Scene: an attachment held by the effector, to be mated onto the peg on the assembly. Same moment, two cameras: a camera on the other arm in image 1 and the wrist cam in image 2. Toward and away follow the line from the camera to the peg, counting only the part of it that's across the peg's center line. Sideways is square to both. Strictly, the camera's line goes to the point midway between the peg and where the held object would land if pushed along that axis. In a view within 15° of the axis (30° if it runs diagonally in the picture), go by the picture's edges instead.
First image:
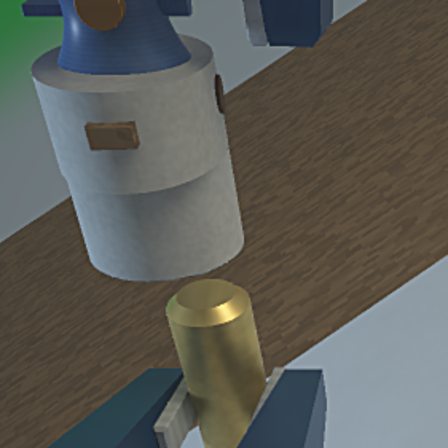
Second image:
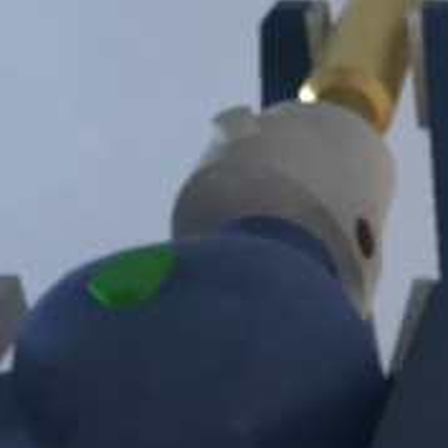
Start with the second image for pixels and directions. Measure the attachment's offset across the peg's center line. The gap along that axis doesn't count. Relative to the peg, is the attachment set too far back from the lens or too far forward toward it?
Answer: Too far back from the lens, 3.1 mm.
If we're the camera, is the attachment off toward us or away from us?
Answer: away from us
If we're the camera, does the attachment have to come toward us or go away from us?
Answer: toward us
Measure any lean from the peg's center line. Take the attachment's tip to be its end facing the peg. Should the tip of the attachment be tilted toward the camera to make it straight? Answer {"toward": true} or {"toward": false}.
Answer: {"toward": true}
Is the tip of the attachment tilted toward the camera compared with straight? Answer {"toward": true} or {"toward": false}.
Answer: {"toward": false}
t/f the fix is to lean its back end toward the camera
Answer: false
